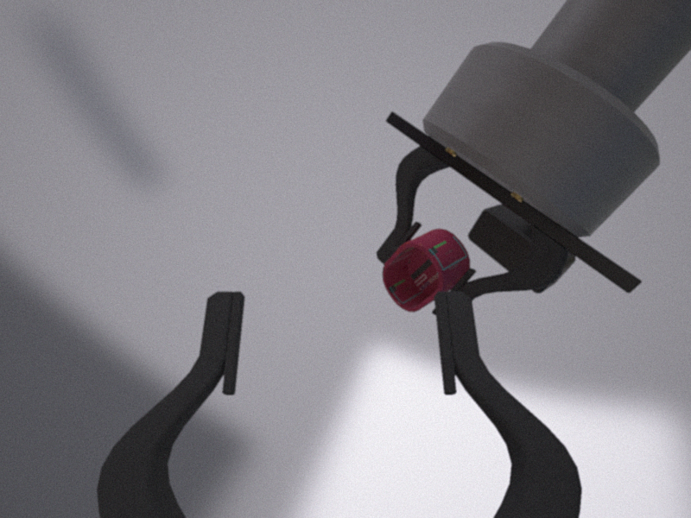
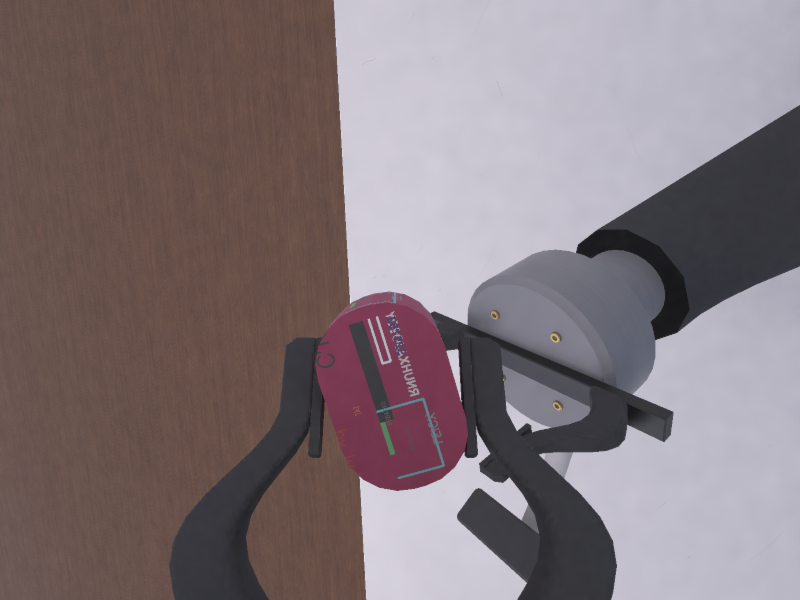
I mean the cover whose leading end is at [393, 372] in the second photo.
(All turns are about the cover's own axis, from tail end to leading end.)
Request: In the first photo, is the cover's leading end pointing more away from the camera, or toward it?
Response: toward
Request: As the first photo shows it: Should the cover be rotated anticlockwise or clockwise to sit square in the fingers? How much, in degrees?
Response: anticlockwise, 16.8°
